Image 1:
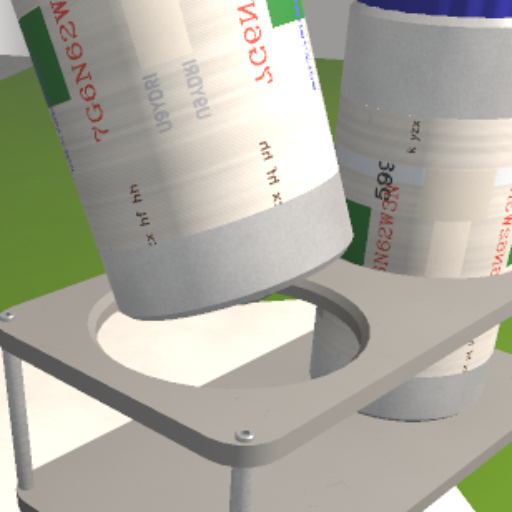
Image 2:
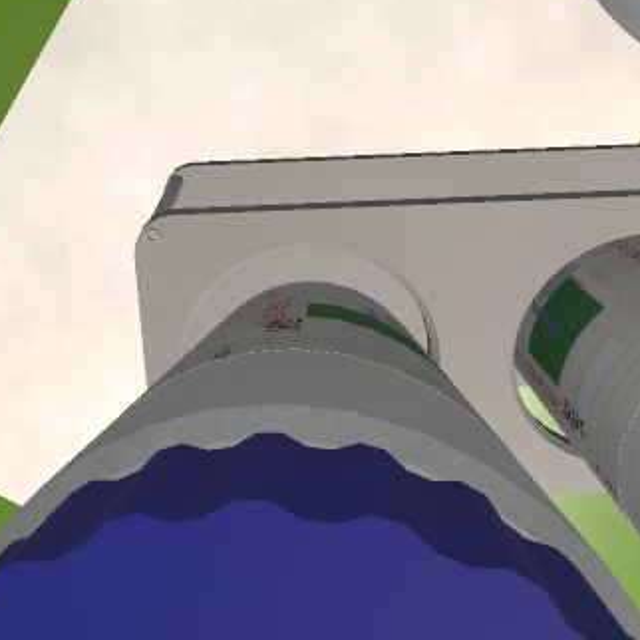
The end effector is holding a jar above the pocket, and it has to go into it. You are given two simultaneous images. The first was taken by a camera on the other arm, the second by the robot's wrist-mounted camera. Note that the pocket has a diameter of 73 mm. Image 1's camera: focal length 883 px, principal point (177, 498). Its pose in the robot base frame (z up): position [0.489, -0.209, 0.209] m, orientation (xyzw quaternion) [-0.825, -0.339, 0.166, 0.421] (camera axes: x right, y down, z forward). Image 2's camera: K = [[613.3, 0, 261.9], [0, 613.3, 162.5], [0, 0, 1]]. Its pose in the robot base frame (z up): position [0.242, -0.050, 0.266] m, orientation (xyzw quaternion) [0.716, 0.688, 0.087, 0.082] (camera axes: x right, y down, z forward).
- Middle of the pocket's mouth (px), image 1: (228, 320)
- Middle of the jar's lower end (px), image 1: (234, 276)
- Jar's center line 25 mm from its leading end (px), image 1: (207, 181)
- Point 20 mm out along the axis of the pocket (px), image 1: (231, 249)
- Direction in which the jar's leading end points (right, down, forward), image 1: [0.30, 0.86, 0.42]
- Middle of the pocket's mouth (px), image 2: (309, 366)
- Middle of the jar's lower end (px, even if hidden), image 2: (312, 398)
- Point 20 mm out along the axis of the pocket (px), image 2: (315, 409)
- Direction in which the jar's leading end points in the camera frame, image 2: [0.10, 0.11, 0.99]
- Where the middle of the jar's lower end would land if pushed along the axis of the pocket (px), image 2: (308, 371)
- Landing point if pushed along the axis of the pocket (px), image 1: (232, 322)

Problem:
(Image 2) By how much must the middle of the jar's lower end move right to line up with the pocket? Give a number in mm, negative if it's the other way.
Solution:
0

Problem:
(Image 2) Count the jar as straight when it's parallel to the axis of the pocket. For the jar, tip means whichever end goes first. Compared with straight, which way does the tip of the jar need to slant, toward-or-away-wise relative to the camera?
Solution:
Toward the camera

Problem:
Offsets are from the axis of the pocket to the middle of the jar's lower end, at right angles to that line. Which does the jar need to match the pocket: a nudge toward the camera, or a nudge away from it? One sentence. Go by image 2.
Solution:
It needs a nudge toward the camera.

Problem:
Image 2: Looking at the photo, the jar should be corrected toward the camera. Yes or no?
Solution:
Yes

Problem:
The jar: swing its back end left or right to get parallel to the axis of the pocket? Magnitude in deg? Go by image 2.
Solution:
3 degrees right
